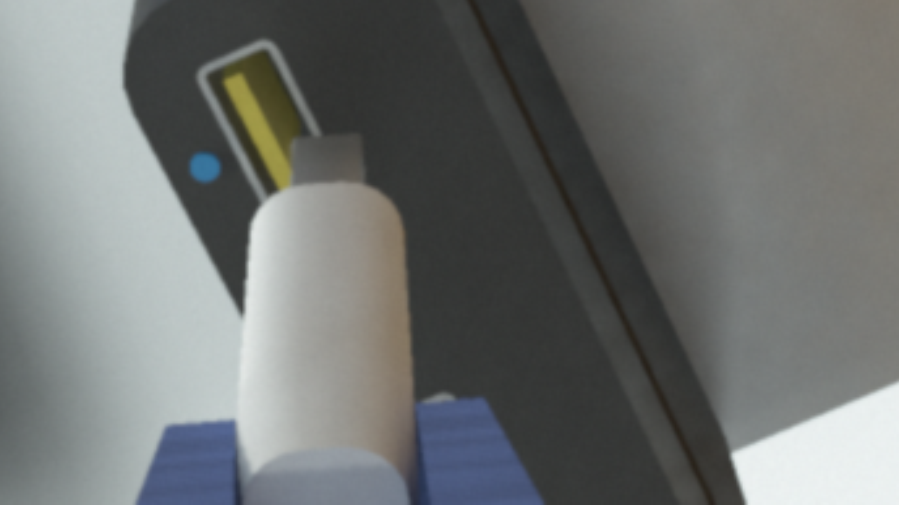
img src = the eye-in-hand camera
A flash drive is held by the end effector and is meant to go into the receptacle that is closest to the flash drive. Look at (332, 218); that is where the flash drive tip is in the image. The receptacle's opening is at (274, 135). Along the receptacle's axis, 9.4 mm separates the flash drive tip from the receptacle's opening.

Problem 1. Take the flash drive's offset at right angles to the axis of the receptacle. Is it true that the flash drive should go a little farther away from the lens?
No
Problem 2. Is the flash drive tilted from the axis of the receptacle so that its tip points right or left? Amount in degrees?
Right, 1.0°
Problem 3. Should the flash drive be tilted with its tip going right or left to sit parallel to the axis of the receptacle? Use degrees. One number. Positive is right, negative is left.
-1.0
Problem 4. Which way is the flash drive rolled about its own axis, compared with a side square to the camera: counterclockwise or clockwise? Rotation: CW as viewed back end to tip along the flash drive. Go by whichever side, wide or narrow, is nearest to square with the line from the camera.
Counterclockwise
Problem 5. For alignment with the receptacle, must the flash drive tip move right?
No
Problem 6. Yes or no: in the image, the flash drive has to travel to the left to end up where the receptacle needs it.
Yes
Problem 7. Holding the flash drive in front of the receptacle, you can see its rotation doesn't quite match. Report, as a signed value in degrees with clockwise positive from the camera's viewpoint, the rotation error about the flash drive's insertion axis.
+21.4 degrees
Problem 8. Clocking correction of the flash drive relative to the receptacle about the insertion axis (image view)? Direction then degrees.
CCW 21.4 deg
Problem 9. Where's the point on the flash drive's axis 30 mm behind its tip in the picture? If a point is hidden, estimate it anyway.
(331, 472)
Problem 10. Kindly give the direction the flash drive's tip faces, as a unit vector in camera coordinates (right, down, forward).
[-0.04, -0.28, 0.96]
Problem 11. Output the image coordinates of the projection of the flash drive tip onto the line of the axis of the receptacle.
(272, 195)
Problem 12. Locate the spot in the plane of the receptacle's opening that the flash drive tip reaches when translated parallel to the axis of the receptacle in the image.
(330, 157)
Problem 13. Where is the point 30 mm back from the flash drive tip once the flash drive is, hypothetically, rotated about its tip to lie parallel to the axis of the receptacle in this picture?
(341, 474)
